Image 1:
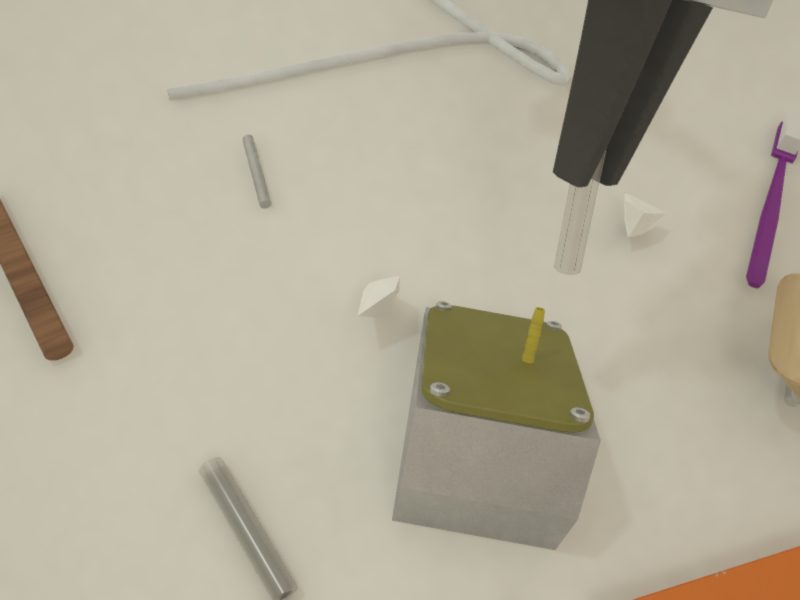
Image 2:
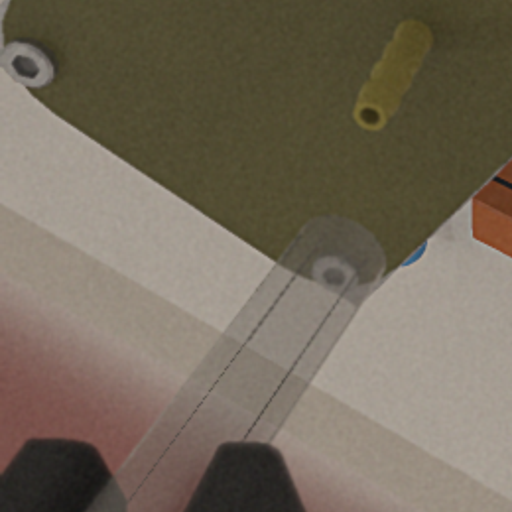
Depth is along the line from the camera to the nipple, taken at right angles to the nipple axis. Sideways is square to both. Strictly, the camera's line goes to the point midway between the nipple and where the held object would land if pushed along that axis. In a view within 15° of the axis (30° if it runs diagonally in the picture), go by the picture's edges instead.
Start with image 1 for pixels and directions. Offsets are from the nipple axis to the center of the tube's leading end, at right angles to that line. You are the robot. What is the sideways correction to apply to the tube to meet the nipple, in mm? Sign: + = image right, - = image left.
-5.4 mm
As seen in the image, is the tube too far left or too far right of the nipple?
Too far right
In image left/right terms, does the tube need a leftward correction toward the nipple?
Yes
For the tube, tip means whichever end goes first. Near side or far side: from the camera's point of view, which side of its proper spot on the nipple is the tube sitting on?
Near side
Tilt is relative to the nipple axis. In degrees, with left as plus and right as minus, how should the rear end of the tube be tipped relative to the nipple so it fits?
-3°
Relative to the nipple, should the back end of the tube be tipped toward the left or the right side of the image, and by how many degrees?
Toward the right side, 3 degrees
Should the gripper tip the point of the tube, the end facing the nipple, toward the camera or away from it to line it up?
Toward the camera
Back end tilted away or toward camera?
toward
